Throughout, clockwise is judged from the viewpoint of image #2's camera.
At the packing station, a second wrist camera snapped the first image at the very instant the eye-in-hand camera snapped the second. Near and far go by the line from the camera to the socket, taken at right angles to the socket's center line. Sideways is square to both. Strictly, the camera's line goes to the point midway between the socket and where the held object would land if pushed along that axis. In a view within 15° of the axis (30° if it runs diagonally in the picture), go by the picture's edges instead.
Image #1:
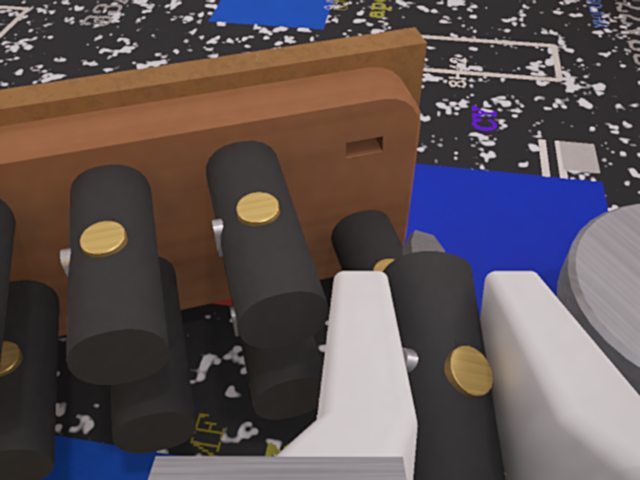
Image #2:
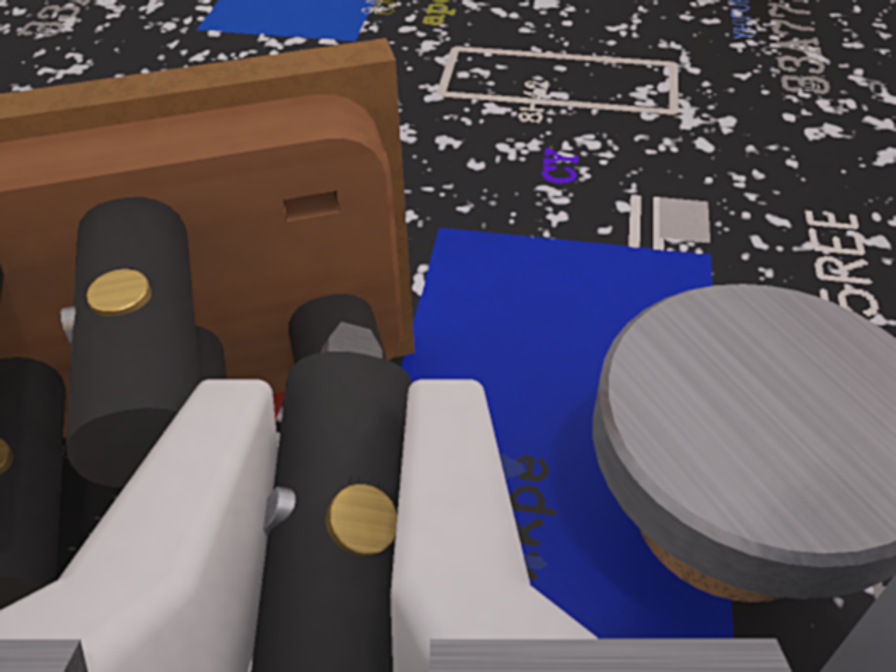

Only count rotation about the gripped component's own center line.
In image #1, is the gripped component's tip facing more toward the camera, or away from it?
away

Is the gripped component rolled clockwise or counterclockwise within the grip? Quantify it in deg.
clockwise, 26°
